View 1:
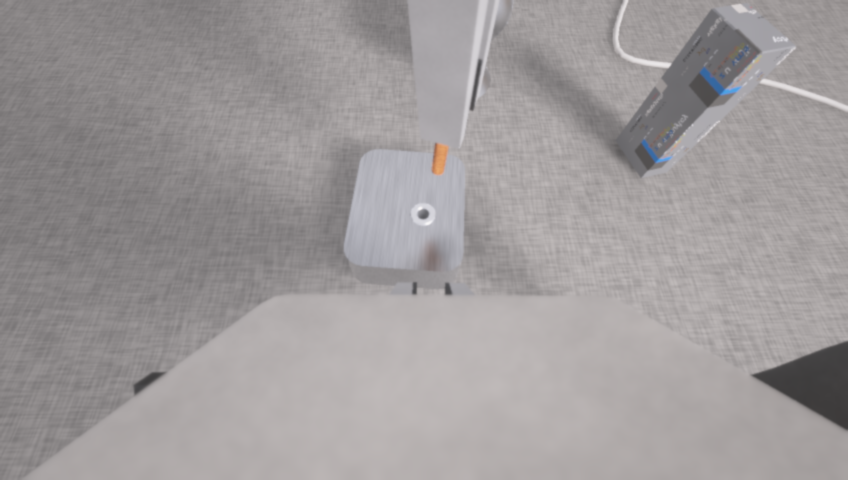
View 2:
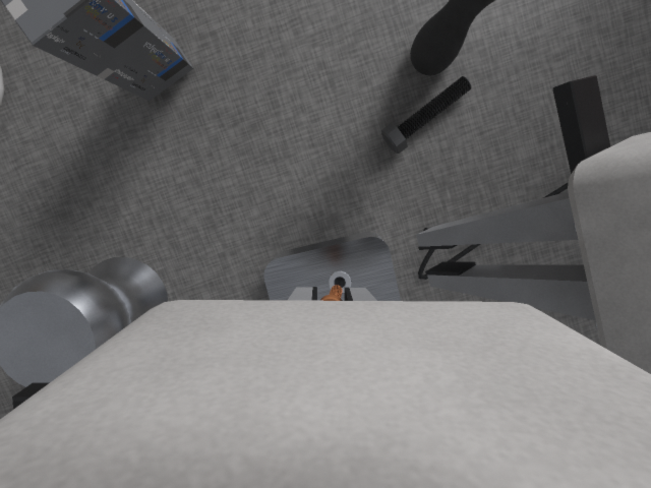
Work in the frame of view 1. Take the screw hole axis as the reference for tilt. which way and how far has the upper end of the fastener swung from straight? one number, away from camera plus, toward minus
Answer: +4°
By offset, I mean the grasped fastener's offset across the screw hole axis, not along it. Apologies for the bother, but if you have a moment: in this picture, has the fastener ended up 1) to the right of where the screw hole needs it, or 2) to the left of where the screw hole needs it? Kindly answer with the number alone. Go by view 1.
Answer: 1
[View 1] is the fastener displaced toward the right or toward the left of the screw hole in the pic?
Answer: toward the right
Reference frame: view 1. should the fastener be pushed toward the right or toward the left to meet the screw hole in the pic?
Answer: toward the left
